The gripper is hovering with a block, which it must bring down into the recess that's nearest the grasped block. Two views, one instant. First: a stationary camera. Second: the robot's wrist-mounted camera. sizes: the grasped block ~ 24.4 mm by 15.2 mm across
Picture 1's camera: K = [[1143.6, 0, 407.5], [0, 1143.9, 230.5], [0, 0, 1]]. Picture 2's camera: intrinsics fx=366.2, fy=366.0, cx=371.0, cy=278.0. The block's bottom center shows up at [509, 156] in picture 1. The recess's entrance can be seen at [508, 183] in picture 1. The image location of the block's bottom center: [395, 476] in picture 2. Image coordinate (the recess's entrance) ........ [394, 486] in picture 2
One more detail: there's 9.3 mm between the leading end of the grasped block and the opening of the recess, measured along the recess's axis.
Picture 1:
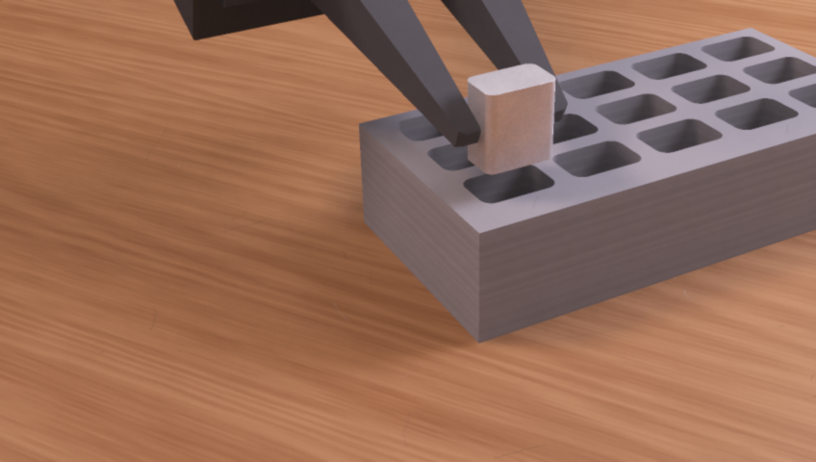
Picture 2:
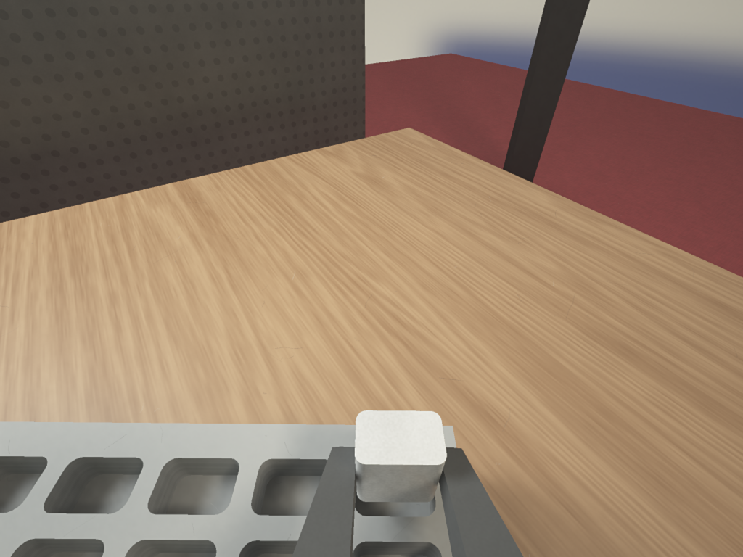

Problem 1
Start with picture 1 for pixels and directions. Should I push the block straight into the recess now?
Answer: Yes. It's lined up and straight, so guide it straight in.
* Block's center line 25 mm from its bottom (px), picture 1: [511, 83]
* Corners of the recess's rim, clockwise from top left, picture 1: [458, 181], [530, 161], [560, 184], [486, 205]
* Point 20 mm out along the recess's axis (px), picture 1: [509, 126]
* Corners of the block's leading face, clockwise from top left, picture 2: [358, 451], [430, 452], [435, 502], [356, 501]
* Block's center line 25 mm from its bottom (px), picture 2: [399, 439]
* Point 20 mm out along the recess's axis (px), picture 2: [397, 460]
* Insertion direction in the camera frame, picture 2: [-0.01, 0.76, 0.65]
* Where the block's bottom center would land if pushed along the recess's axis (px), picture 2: [393, 487]
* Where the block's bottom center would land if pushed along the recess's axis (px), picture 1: [509, 182]
